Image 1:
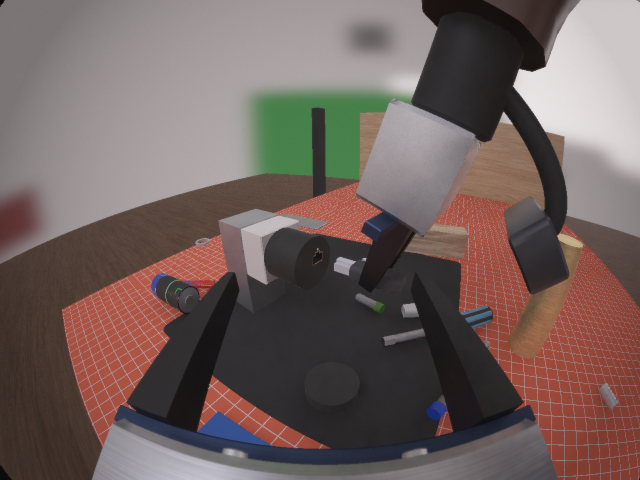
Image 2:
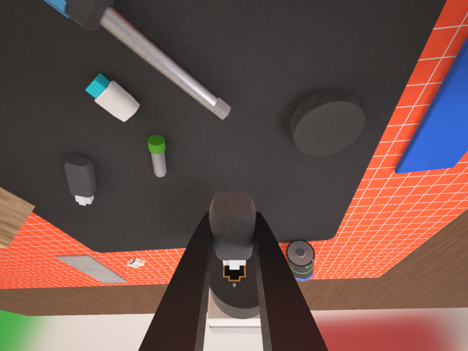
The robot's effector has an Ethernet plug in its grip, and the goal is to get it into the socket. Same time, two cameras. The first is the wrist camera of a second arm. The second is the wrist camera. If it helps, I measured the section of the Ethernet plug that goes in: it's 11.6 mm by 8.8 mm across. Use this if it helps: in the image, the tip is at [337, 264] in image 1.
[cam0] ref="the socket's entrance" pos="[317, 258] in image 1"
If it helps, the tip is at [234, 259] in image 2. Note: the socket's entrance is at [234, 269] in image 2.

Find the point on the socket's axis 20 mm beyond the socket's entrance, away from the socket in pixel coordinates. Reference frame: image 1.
[337, 265]

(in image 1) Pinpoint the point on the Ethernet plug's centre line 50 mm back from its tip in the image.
[396, 282]

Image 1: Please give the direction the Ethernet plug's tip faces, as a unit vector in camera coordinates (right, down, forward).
[-0.81, -0.21, 0.55]

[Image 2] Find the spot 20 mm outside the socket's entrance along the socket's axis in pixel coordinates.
[234, 257]

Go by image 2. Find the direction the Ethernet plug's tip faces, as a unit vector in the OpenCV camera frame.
[0.02, 0.64, 0.77]

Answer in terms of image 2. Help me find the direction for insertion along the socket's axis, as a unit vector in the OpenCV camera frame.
[0.00, 0.65, 0.76]

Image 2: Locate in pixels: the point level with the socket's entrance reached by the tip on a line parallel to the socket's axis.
[234, 271]

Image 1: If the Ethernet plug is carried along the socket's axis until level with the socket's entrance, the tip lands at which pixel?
[317, 257]

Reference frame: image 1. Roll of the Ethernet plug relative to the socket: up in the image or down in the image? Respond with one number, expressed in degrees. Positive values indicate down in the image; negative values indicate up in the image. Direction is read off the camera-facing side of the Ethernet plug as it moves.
0

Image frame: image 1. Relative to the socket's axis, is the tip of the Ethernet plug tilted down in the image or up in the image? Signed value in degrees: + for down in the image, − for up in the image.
1
